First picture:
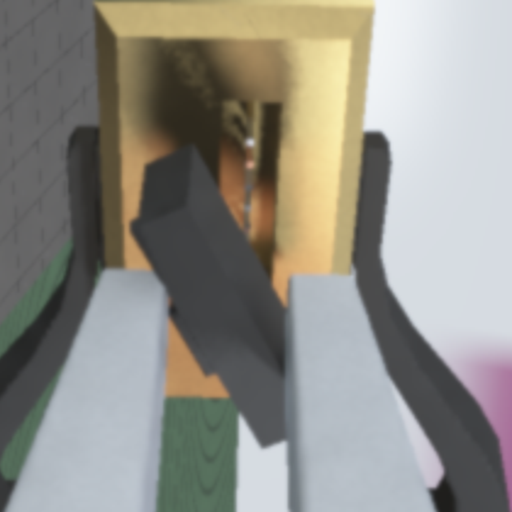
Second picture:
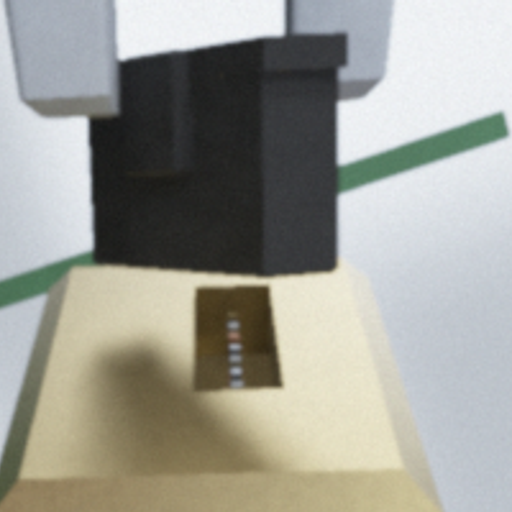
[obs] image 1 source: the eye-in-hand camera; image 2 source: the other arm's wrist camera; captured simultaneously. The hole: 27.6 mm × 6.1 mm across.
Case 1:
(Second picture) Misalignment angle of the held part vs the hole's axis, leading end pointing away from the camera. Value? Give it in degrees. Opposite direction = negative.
-10

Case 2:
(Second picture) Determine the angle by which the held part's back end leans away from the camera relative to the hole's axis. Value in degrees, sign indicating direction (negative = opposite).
10

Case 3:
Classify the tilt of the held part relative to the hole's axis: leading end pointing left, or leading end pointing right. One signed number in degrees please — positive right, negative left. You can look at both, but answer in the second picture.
1

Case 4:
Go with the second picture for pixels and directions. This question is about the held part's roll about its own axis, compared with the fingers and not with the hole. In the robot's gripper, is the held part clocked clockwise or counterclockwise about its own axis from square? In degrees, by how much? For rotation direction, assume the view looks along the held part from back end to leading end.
27° counterclockwise

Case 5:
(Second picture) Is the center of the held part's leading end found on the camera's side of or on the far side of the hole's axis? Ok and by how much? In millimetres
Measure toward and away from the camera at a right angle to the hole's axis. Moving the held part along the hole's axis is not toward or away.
2 mm to the camera's side

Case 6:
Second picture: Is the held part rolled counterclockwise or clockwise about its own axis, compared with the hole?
Counterclockwise
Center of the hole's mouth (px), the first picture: [248, 207]
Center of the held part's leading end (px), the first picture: [227, 255]
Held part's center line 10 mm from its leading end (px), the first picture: [226, 308]
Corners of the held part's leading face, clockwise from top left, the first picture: [144, 162], [192, 141], [306, 341], [260, 359]
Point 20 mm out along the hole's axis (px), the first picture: [249, 340]
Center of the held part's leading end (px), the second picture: [205, 269]
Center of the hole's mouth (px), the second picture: [234, 332]
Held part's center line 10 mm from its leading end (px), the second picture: [201, 119]
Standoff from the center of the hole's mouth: 5 mm
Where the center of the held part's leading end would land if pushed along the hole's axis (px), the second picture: [206, 342]
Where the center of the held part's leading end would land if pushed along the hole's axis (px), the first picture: [228, 222]

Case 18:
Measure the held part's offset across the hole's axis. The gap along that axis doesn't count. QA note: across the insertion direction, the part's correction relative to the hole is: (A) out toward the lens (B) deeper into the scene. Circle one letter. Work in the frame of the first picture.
A

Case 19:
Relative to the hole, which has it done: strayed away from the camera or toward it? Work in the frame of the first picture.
away
